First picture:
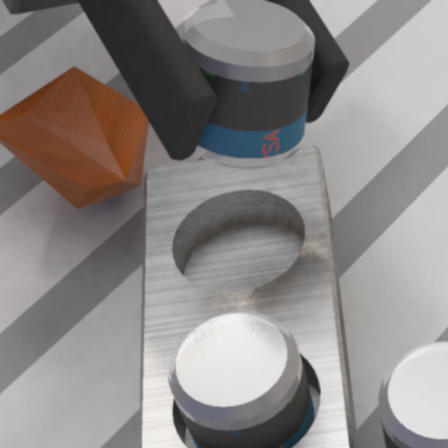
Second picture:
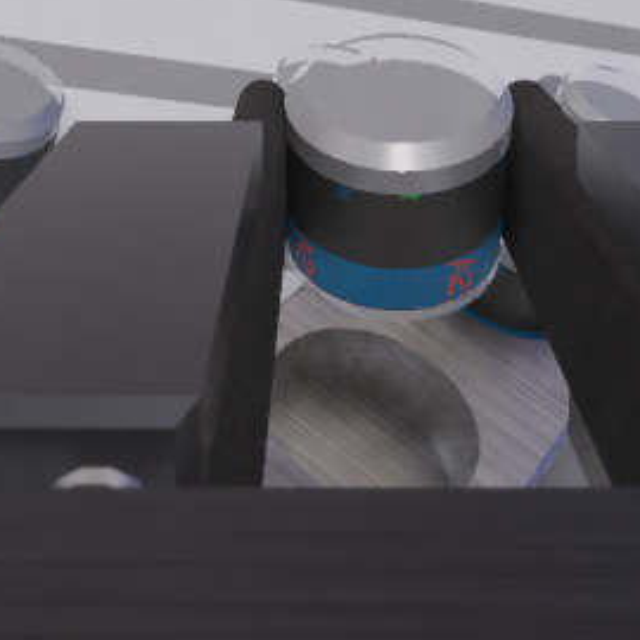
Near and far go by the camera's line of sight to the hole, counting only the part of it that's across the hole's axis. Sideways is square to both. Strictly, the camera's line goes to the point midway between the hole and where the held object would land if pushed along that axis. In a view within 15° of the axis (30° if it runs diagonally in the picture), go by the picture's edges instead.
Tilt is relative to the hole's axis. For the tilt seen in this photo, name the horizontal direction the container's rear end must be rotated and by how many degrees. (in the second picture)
Right, 16.8°
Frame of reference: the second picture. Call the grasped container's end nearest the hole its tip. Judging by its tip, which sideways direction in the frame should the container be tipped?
Left
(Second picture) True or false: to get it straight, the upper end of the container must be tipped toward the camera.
False
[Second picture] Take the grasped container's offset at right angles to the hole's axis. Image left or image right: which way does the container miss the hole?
Image left
